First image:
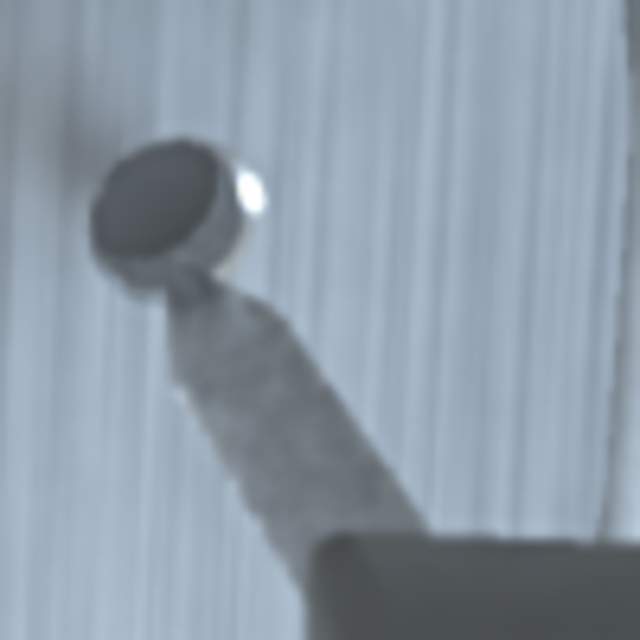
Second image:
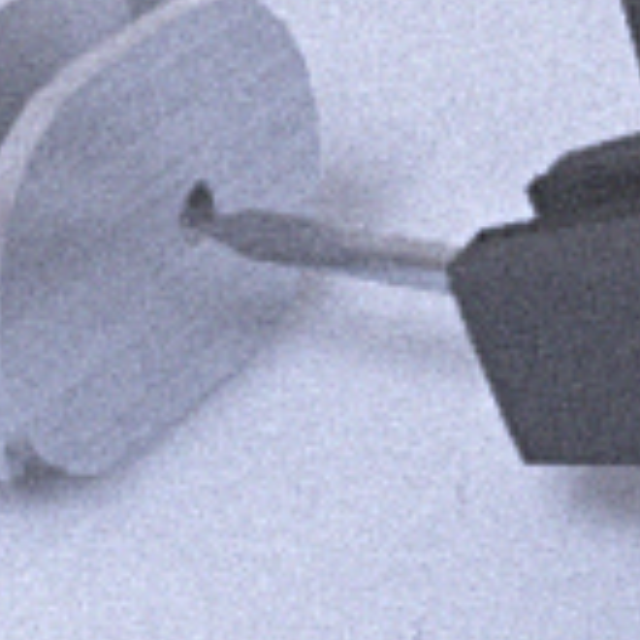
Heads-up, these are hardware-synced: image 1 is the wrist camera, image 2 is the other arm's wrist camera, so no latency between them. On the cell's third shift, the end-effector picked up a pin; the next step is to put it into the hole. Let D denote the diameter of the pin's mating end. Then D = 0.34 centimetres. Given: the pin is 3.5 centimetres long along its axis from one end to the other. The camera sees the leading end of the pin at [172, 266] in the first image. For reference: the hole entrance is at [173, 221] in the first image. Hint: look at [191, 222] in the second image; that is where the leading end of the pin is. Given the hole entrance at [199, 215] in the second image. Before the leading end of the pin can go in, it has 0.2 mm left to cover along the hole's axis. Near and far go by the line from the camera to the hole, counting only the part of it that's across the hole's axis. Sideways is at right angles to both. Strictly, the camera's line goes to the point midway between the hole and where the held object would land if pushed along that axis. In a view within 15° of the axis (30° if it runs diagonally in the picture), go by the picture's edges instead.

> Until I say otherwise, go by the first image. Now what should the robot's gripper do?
Tilt the pin's tail end 3° right, pivoting on its tip. Move the pin 0.8 mm right and 0.9 mm closer to the camera. Then slide it straight in.
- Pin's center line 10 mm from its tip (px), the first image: [295, 455]
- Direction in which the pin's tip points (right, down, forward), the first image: [-0.24, -0.24, 0.94]
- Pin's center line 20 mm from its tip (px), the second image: [439, 267]
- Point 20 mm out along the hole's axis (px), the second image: [455, 259]
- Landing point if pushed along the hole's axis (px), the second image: [189, 222]
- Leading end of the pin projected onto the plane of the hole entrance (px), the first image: [170, 264]
